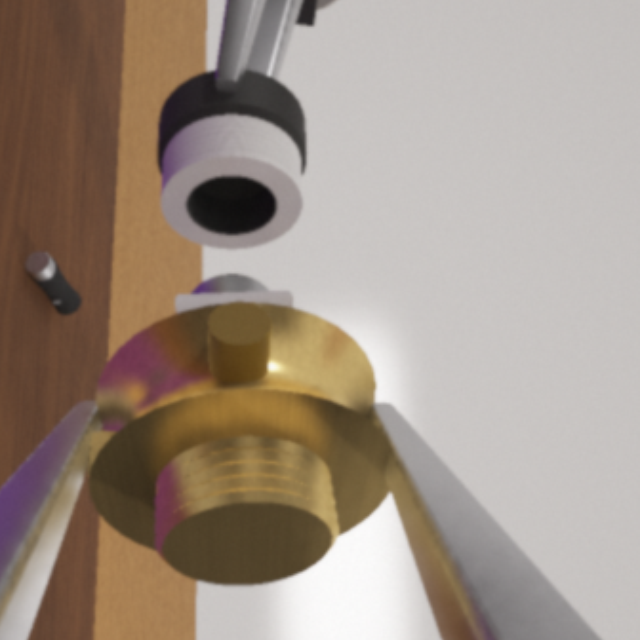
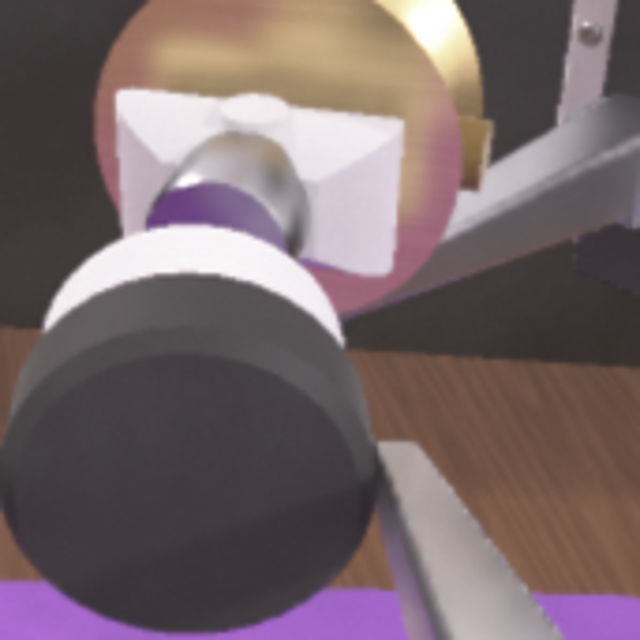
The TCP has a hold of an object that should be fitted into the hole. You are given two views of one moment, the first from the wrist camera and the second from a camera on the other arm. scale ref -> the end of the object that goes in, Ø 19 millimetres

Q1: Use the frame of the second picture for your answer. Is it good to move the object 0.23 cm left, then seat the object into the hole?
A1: No. Tilt the object's back end 16 deg left and 4 deg to the far side, pivoting on its leading end. Then make that move, and guide it straight in.
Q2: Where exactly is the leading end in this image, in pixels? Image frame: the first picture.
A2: (229, 307)
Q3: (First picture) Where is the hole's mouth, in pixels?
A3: (231, 207)
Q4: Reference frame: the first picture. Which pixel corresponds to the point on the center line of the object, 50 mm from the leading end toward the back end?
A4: (245, 514)
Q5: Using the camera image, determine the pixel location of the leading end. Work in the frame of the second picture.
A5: (215, 249)
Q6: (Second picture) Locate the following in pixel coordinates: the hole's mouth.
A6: (192, 365)
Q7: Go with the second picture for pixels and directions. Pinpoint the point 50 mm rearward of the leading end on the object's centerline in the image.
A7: (312, 87)
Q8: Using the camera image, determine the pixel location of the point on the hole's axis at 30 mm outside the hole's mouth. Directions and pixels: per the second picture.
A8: (196, 240)
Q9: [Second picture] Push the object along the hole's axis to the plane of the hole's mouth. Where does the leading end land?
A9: (214, 366)
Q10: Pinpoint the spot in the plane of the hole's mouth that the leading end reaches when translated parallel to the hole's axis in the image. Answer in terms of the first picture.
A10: (230, 200)
